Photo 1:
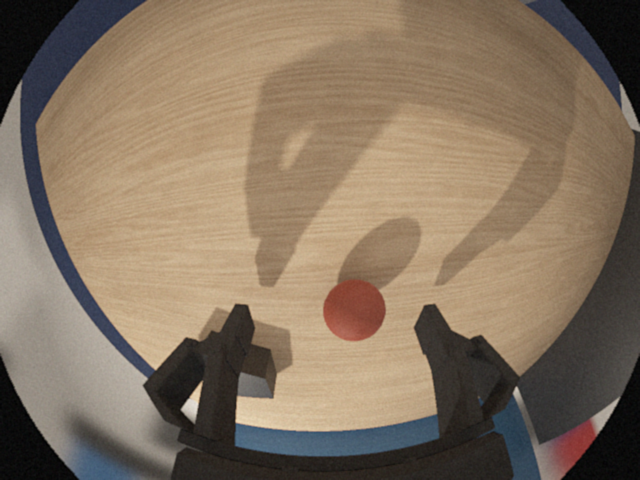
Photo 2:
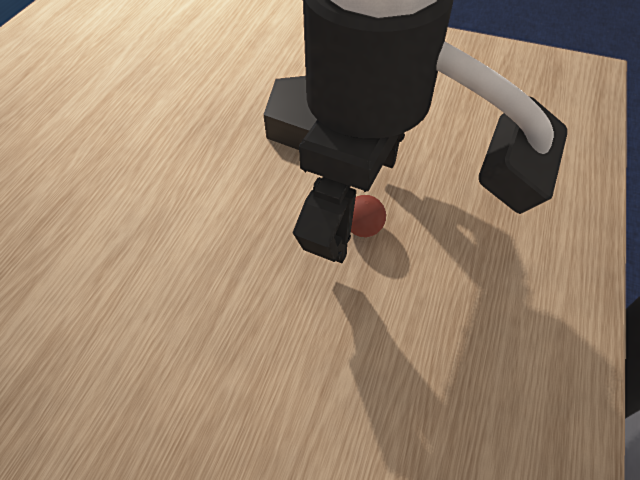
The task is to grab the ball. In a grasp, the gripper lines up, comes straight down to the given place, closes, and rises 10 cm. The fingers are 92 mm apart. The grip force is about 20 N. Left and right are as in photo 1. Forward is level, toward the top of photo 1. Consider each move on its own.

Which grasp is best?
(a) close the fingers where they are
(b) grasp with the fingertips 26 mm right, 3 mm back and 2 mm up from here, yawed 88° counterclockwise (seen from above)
(a)

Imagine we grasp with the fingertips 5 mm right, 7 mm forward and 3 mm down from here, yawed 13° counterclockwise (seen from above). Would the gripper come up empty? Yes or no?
No

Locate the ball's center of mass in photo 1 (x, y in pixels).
[354, 310]
